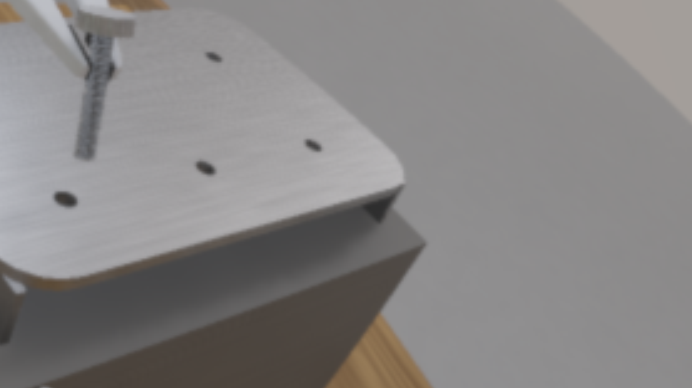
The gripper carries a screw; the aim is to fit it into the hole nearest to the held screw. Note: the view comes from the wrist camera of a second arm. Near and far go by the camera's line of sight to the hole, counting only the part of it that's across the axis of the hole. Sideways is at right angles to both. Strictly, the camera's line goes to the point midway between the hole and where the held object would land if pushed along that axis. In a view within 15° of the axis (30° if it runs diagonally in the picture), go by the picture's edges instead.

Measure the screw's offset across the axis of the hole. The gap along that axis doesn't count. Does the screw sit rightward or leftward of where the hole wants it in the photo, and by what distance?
Rightward, 1.1 mm

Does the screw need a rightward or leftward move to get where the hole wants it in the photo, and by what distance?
Leftward, 1.1 mm

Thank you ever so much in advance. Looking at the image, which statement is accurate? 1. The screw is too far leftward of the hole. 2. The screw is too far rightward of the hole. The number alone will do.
2

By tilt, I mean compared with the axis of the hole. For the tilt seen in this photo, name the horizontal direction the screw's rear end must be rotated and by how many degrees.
Right, 8.5°

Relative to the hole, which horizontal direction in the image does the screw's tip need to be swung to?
Left

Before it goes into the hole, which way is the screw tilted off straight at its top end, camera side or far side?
Far side

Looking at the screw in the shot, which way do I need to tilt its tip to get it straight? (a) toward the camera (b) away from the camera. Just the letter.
b
